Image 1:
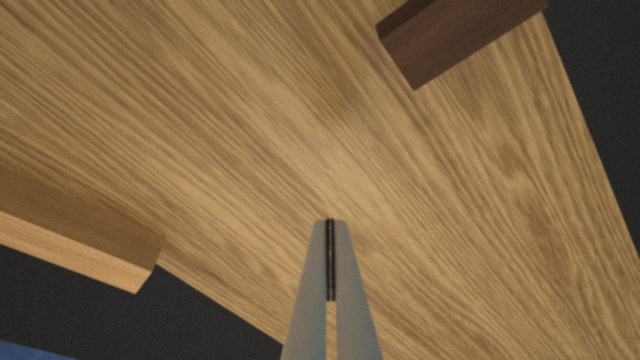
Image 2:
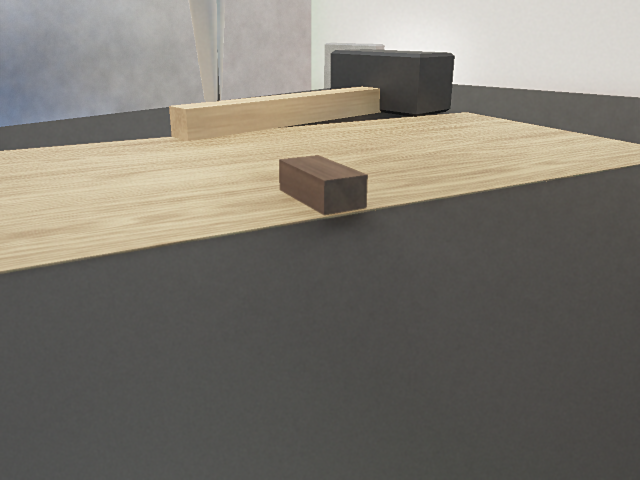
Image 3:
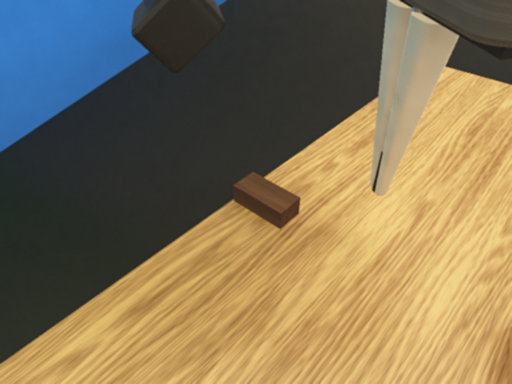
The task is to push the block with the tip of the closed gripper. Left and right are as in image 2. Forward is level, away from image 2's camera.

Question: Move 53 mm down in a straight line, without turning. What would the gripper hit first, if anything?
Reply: The table
